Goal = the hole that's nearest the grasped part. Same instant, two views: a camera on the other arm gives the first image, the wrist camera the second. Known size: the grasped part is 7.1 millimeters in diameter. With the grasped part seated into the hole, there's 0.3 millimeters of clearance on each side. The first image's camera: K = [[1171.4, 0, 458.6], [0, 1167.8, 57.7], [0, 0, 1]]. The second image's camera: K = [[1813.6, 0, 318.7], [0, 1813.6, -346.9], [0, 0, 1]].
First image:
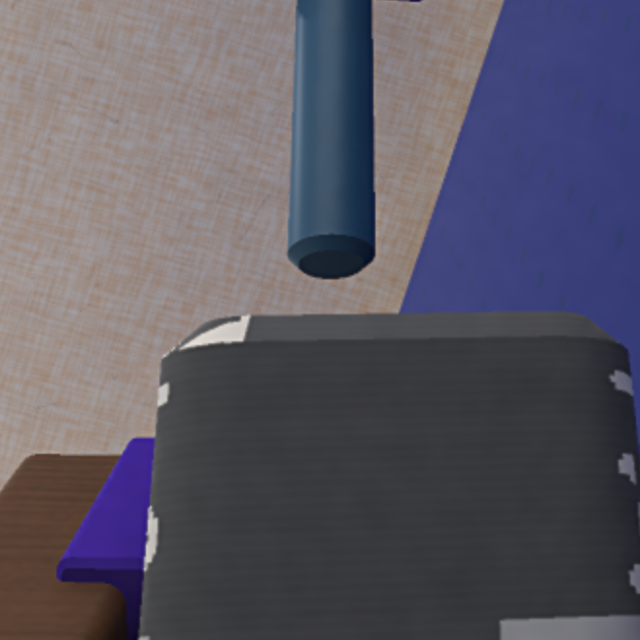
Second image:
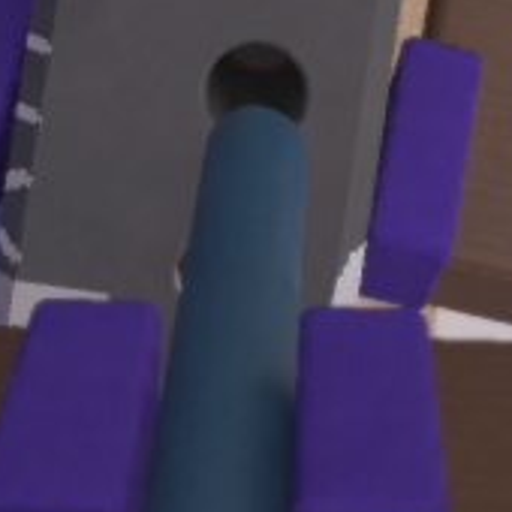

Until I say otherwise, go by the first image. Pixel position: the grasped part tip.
[331, 265]
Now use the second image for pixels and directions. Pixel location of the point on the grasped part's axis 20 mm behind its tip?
[241, 281]
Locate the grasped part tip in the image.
[255, 149]
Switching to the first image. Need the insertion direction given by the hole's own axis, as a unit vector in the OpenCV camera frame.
[0.04, 0.88, -0.47]
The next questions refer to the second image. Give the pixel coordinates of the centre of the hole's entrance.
[254, 94]
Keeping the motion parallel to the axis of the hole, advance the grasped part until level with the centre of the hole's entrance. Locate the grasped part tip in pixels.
[258, 113]
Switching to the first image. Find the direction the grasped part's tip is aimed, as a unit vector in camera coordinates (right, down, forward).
[0.05, 0.81, -0.59]
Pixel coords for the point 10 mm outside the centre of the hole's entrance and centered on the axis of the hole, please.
[338, 264]
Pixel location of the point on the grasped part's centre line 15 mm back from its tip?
[333, 109]
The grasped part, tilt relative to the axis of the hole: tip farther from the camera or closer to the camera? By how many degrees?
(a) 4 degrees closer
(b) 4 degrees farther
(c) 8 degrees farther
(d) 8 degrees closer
d
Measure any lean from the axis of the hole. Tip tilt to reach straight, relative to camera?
8° away from the camera.
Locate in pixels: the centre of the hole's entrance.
[336, 393]
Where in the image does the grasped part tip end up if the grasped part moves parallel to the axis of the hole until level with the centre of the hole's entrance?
[329, 397]
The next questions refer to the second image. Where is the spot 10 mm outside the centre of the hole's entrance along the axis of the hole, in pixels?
[250, 126]
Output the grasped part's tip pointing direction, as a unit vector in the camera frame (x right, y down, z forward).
[0.01, -0.13, 0.99]
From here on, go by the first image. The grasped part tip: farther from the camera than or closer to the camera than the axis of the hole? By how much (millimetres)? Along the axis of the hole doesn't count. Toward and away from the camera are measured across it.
1 mm farther
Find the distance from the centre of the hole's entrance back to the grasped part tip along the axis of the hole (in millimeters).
10
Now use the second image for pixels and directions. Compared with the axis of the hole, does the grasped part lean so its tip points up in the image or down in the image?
up
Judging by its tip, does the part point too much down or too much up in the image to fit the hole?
up
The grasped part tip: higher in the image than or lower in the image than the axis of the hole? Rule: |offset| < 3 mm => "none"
none
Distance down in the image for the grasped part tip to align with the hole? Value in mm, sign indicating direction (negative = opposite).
-1
